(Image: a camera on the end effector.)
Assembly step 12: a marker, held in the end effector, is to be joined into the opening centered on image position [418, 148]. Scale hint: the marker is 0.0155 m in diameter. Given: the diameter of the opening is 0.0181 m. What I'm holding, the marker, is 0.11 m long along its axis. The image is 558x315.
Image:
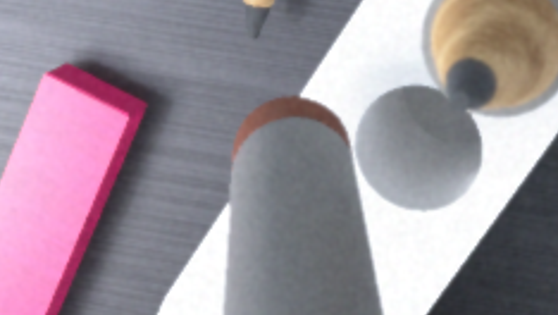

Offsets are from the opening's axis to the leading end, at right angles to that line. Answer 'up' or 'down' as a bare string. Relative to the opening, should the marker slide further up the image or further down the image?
down
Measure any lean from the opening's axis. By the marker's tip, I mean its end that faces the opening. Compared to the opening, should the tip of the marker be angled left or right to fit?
Right.
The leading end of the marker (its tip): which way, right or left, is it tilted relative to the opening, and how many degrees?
Left, 16.7°
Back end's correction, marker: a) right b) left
b
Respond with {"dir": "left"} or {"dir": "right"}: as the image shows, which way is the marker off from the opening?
{"dir": "left"}
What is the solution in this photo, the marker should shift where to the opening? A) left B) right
B
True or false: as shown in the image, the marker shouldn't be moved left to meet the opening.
True
